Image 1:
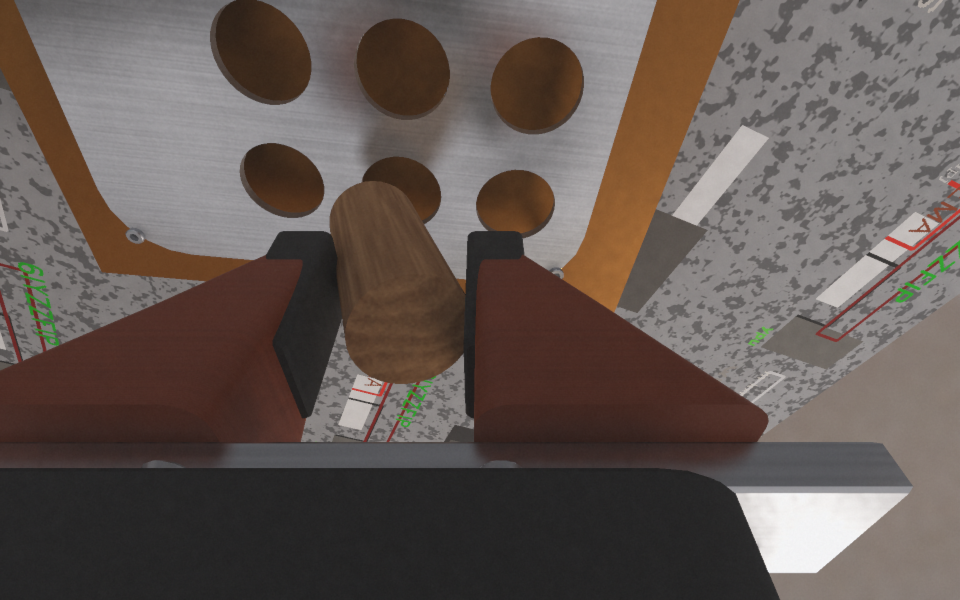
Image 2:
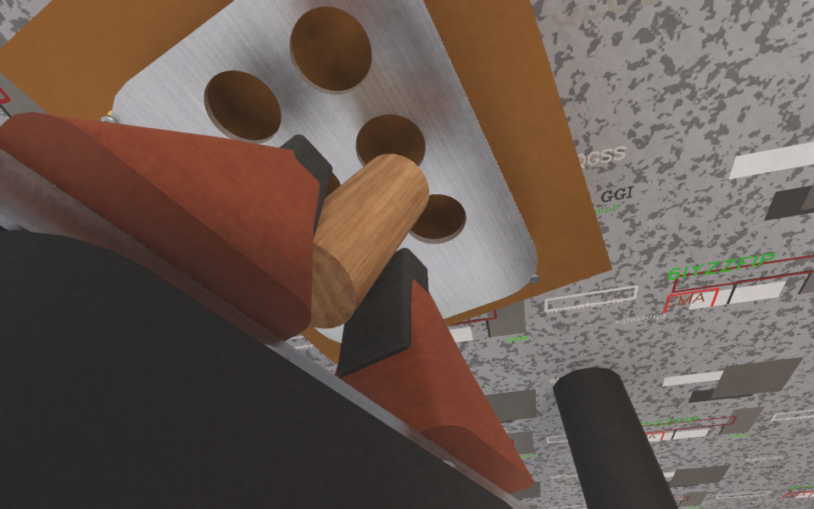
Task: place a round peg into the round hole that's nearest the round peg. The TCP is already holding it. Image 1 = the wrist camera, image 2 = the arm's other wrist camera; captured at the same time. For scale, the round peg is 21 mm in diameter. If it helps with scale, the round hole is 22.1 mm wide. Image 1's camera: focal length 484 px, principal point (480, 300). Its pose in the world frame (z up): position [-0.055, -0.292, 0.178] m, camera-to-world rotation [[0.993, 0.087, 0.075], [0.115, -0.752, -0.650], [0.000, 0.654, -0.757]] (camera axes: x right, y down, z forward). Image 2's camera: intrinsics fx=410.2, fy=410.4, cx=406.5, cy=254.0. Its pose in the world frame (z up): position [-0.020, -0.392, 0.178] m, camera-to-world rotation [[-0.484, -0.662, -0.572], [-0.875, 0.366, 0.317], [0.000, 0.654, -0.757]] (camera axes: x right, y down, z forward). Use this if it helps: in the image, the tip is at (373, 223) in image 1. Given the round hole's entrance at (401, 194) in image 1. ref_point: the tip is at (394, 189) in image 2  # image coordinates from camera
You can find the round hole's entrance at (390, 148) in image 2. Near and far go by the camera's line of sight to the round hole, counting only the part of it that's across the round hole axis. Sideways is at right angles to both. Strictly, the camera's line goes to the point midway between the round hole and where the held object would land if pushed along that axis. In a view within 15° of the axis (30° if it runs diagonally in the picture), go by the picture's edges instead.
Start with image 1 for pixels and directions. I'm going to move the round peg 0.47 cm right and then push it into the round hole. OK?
No. Tilt the round peg's back end 13° left and 16° away from the camera, pivoting on its tip. Then make that move, and guide it straight in.
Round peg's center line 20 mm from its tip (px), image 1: (385, 256)
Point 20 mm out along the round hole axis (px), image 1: (390, 235)
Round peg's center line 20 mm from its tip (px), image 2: (367, 219)
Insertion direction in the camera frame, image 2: [0.00, -0.65, 0.76]
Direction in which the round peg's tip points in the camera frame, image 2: [0.32, -0.50, 0.81]
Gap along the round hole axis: 1.68 cm
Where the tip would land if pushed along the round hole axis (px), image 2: (395, 161)
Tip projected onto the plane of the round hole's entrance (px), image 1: (384, 190)
